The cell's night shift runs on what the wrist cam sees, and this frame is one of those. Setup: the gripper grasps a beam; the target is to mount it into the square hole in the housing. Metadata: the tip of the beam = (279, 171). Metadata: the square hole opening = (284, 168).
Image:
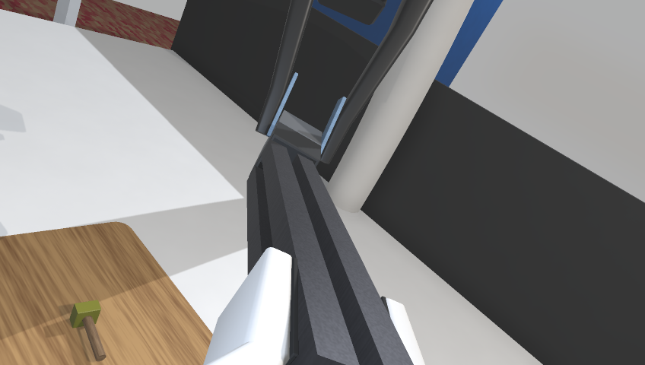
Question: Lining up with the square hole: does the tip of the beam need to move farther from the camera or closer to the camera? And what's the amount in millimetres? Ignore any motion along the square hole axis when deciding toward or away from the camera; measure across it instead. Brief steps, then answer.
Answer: Tip at (279, 171), square hole at (284, 168)
Gap along the axis ≈ 8.1 mm
Pushed straight in, it lands at (281, 164)
Its miss has a component of 3.5 px closer to the camera
Scale that way ≈ 2.17 px/mm
Offset = 3.5 / 2.17 = 1.6 mm
So: farther, 1.6 mm
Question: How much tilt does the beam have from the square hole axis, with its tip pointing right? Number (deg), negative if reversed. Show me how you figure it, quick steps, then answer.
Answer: Tip at (279, 171)
50 mm back along its center line: (292, 224)
If it were straight, that would be at (262, 229)
The difference has a component of 27.7 px right
At about 3.32 px/mm, that's 27.7 / 3.32 = 8.3 mm
Its rear end leans asin(8.3 / 50) = 10° that way, so its tip points left
So: -10
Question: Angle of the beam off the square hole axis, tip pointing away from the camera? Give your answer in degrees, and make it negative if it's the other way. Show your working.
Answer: Tip at (279, 171)
50 mm back along its center line: (292, 224)
If it were straight, that would be at (262, 229)
The difference has a component of 11.7 px closer to the camera
At about 2.93 px/mm, that's 11.7 / 2.93 = 4.0 mm
Its rear end leans asin(4.0 / 50) = 5° that way, so its tip points farther from the camera
So: 5
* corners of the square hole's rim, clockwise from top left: (274, 137), (316, 161), (292, 198), (252, 176)
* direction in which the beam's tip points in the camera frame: [-0.17, -0.34, 0.92]
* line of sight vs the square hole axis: 21°
